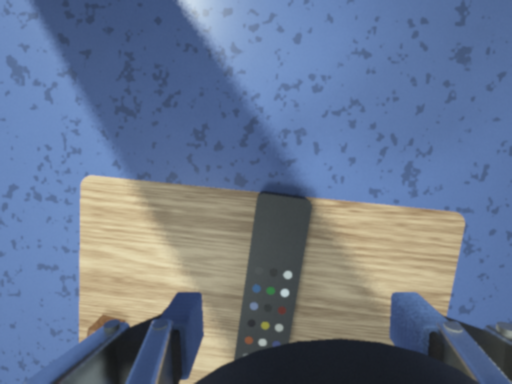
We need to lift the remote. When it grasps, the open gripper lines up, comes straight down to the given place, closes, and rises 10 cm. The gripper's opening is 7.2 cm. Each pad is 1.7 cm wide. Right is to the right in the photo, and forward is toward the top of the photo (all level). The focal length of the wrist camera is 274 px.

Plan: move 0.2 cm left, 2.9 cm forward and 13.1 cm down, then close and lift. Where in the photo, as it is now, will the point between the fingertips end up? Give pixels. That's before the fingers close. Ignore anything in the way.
(278, 194)

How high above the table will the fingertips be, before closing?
0.5 cm

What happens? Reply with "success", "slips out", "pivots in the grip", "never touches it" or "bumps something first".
success

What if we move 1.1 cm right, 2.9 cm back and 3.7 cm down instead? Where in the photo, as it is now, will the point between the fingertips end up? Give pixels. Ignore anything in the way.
(307, 326)

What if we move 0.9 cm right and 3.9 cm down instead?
(305, 272)

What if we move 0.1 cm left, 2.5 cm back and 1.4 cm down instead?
(288, 349)

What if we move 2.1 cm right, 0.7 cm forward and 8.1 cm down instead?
(314, 236)

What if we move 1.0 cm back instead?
(294, 339)

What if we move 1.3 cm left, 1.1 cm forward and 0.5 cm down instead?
(263, 282)

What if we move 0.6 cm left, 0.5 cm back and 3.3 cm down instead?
(275, 285)
